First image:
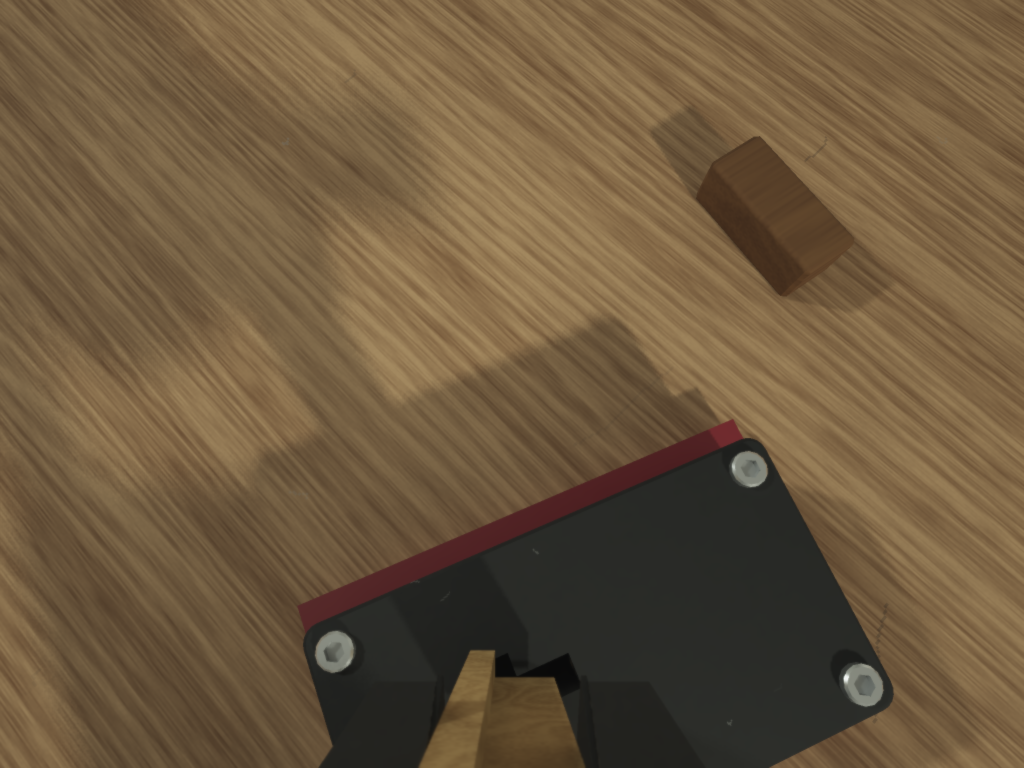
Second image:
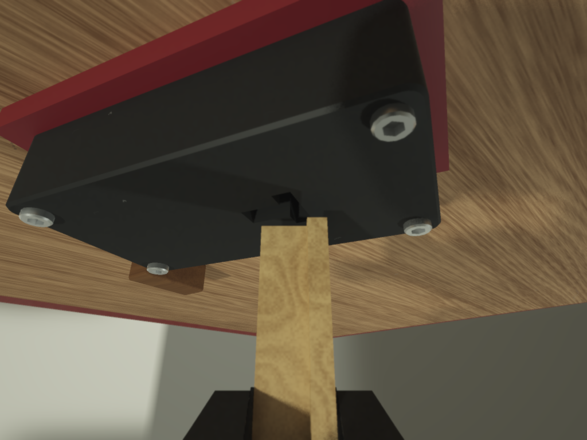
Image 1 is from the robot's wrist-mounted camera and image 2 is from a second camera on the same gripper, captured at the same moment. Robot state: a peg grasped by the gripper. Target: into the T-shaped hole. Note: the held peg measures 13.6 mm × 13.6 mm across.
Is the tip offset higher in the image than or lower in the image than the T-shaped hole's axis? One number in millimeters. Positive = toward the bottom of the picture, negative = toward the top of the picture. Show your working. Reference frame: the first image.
Tip at x=512, y=696, T-shaped hole at x=538, y=687
Gap along the axis ≈ 4.9 mm
Pushed straight in, it lands at x=512, y=689
Its miss has a component of 2.6 px toward the bottom of the picture
Scale that way ≈ 6.55 px/mm
Offset = 2.6 / 6.55 = 0.4 mm
So: 0.4
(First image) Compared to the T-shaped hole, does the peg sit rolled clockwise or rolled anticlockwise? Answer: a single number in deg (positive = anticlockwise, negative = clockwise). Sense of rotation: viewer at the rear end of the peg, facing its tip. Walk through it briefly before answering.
Across its tip, its midline runs from x=469, y=696 to x=554, y=696
Matched to the T-shaped hole, that would run from x=472, y=714 to x=550, y=678
So it's rolled about 23° clockwise
So: -23
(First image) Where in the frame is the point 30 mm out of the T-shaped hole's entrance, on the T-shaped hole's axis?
x=548, y=738
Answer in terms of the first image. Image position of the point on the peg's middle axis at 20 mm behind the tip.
x=512, y=730
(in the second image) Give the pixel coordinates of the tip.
x=293, y=231
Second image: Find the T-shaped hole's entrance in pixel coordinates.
x=274, y=212
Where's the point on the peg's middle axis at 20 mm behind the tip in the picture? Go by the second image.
x=293, y=325
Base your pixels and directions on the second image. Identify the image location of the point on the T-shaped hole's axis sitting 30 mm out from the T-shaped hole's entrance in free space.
x=270, y=353
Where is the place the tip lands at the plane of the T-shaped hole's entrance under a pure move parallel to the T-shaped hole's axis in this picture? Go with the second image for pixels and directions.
x=293, y=211
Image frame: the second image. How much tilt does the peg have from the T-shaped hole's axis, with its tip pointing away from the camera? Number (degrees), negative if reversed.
0
